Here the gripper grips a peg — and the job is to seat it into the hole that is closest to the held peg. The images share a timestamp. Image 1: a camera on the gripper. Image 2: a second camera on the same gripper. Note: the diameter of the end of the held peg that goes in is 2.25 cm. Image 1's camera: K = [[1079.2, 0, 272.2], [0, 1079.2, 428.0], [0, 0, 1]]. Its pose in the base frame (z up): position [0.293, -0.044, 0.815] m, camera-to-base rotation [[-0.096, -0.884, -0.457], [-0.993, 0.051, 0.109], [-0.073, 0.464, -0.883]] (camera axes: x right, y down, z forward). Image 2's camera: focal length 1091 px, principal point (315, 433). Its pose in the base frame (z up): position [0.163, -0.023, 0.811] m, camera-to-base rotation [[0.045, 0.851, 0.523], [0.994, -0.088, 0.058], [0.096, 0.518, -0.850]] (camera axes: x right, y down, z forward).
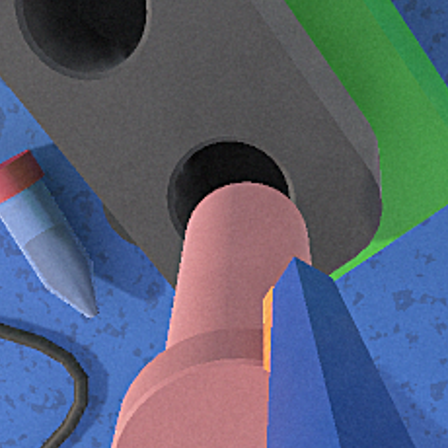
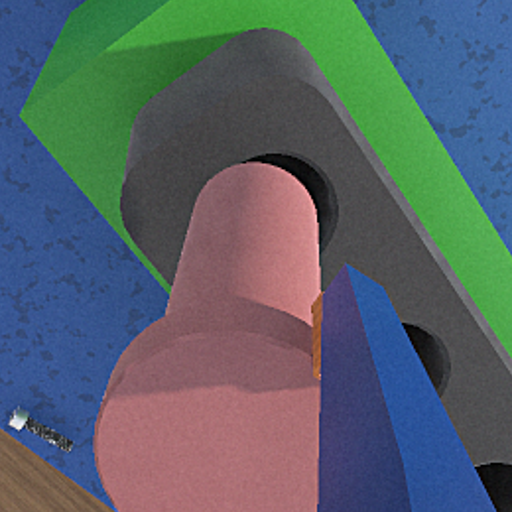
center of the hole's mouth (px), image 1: (230, 201)
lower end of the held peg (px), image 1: (246, 242)
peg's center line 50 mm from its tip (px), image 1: (243, 362)
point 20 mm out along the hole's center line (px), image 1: (218, 232)
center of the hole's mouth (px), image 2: (274, 213)
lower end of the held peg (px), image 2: (254, 224)
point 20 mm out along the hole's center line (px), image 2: (281, 252)
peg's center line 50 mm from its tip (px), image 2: (242, 341)
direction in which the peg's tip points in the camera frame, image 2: [-0.01, -0.49, 0.87]
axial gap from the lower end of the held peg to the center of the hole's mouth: 0.015 m
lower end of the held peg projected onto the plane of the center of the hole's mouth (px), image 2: (251, 196)
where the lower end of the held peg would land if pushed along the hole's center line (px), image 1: (254, 218)
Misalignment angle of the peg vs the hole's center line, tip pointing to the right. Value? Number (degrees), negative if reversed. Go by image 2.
4
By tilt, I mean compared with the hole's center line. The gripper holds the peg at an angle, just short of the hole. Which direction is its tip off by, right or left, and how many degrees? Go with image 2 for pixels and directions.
Right, 4 degrees
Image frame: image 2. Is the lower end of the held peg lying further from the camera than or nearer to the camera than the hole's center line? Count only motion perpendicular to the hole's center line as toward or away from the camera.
nearer
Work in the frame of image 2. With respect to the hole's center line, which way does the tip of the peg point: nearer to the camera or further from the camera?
further
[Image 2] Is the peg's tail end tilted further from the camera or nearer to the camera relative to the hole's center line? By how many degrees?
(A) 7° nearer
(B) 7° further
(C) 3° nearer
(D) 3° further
C
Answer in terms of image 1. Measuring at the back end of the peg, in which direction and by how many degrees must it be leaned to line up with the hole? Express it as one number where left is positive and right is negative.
+5°
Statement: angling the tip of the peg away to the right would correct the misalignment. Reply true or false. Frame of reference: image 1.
true
